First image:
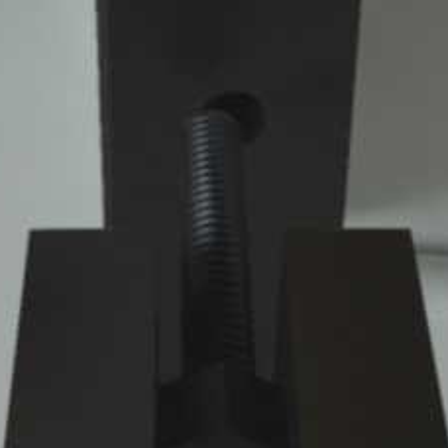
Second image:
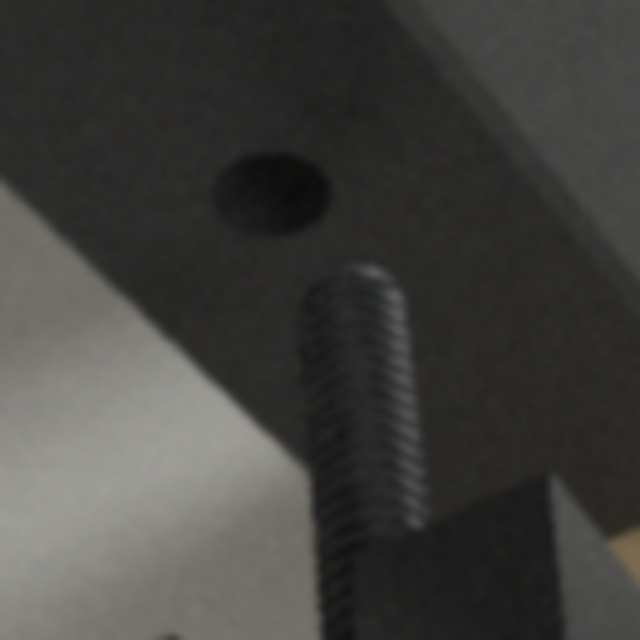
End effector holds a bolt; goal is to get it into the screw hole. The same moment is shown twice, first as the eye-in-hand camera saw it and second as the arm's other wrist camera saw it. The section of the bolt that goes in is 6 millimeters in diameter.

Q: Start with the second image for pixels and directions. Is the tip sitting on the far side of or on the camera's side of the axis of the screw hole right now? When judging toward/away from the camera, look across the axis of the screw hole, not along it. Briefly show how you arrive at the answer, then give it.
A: The second image: tip at (348, 298), screw hole at (271, 196)
The first image: tip at (210, 132), screw hole at (233, 119)
Let g be the gap along the axis, d the offset away from the second image's camera, and s the offset to the right in the second image
s ≈ 3.9 mm
In the second image it looks 5.7 mm out along the axis: 0.71 g + 0.7 d - 0.01 s = 5.7
In the first image it looks 1.0 mm out along the axis: 0.57 g - 0.66 d - 0.49 s = 1.0
Solving: g = 6.7 mm, d = 1.4 mm
So: far side

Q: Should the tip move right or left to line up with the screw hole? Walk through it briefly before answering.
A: Tip at (348, 298), screw hole at (271, 196)
Gap along the axis ≈ 6.7 mm
Pushed straight in, it lands at (342, 209)
Its miss has a component of 70.2 px right
Scale that way ≈ 17.78 px/mm
Offset = 70.2 / 17.78 = 3.9 mm
So: left

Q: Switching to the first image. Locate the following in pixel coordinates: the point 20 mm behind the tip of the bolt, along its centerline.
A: (215, 272)

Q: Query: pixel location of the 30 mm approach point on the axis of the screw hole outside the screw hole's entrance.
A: (256, 323)

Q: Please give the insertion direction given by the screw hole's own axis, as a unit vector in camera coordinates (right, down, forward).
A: [-0.03, -0.50, 0.87]

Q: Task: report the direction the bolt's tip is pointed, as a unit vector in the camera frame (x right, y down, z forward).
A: [0.00, -0.52, 0.86]

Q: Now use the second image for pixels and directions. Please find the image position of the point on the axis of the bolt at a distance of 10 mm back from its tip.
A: (361, 438)

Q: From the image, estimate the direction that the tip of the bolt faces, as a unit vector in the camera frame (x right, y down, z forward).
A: [-0.06, -0.69, 0.72]

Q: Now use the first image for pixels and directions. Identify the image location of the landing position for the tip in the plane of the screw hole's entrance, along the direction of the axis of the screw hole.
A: (207, 93)

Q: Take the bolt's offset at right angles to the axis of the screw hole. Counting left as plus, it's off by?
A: 2.4 mm

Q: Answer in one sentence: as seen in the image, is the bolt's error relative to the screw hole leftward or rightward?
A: Its error is leftward.
